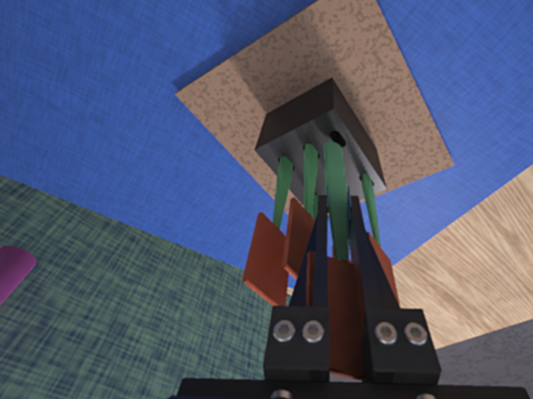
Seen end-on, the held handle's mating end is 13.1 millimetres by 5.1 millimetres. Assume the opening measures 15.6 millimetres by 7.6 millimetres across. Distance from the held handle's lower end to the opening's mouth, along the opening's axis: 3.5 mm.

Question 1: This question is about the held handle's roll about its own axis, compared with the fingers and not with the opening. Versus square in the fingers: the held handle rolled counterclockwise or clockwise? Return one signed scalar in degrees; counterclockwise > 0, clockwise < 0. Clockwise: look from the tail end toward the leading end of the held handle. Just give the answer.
-25
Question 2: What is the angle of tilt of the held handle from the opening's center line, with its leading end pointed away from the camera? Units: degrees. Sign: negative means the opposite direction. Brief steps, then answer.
If it were straight, the held handle would be seen about 35° from end-on
It's seen about 32° from end-on
Its tail end leans 35 - 32 = 3° closer to the camera, so its leading end points farther from the camera
So: +3
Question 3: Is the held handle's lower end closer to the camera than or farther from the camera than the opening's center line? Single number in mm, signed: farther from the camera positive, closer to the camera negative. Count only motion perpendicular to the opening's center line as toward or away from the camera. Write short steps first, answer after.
Leading end at (332, 143), opening at (337, 139)
Gap along the axis ≈ 3.5 mm
Pushed straight in, it lands at (332, 140)
Its miss has a component of 1.1 px farther from the camera
Scale that way ≈ 1.2 px/mm
Offset = 1.1 / 1.2 = 0.9 mm
So: +0.9
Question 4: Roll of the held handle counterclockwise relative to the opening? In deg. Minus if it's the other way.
+34
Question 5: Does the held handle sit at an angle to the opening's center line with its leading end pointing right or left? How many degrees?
left, 1°
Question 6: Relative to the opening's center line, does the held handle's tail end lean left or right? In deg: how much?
right, 1°
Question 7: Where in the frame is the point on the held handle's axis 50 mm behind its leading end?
(336, 193)
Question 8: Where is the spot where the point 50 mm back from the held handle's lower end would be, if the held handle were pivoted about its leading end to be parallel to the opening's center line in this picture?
(334, 196)
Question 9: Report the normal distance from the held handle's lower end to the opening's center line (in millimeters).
3.9 mm
